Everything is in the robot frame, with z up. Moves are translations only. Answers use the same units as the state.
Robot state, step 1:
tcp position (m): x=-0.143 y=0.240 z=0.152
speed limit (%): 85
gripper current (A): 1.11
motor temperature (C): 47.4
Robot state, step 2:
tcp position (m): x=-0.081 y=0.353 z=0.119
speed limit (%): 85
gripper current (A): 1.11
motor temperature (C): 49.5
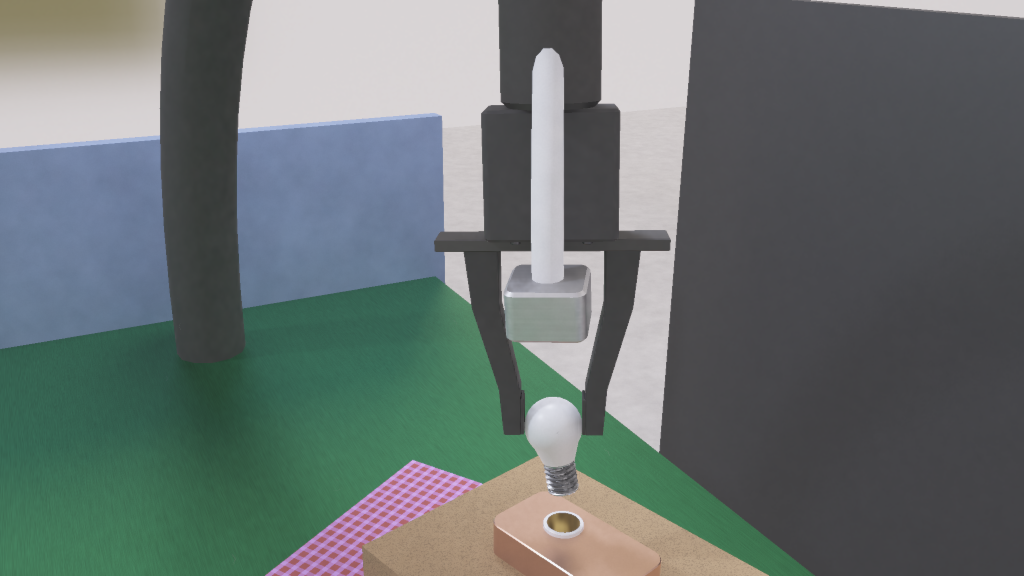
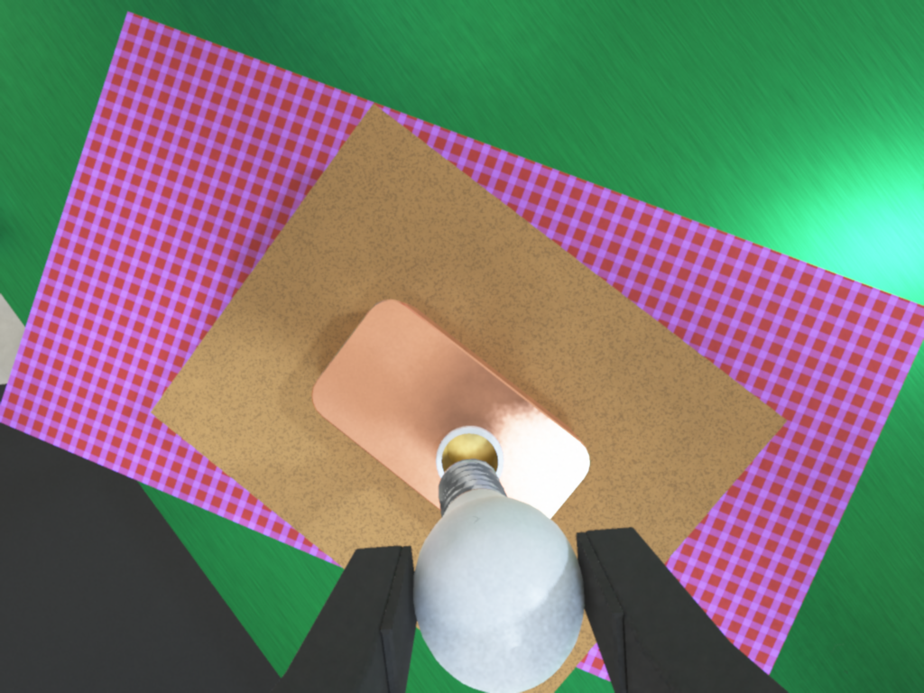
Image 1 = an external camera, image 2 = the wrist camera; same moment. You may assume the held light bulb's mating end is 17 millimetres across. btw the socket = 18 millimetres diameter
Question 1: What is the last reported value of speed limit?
85%

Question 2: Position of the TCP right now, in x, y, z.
x=-0.081 y=0.353 z=0.119

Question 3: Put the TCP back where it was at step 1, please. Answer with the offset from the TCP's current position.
x=-0.062 y=-0.113 z=0.033
